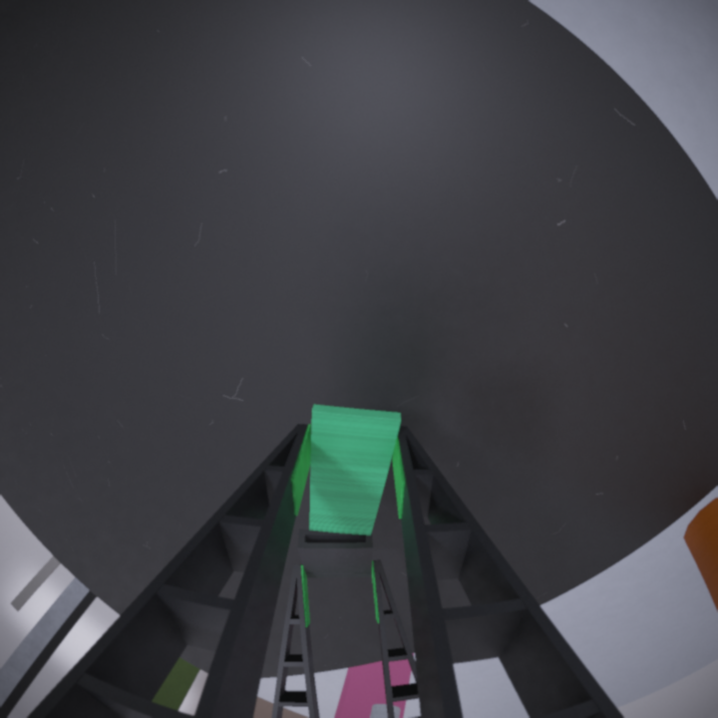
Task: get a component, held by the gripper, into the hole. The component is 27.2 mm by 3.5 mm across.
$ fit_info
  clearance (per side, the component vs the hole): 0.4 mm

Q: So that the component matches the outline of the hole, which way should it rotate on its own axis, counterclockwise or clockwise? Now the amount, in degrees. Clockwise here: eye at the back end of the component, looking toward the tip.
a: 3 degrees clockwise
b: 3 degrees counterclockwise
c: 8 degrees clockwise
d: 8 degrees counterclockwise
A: b
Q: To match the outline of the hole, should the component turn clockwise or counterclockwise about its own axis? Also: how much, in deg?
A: Counterclockwise, 3 degrees
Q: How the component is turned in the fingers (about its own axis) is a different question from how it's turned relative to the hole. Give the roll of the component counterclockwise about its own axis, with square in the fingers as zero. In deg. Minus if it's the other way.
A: 0
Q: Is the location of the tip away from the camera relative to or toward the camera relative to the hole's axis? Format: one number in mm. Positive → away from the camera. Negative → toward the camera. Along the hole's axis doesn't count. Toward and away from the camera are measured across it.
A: 1
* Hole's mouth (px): (335, 538)
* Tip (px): (340, 529)
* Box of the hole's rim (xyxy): [304, 534, 366, 542]
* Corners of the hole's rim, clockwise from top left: (305, 534), (365, 534), (366, 542), (304, 542)
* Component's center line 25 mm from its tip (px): (344, 499)
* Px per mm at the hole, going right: 2.2
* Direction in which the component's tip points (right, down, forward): [-0.12, 0.83, 0.54]
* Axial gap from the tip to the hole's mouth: 6 mm
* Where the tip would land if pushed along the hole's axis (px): (341, 535)
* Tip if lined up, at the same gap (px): (334, 532)
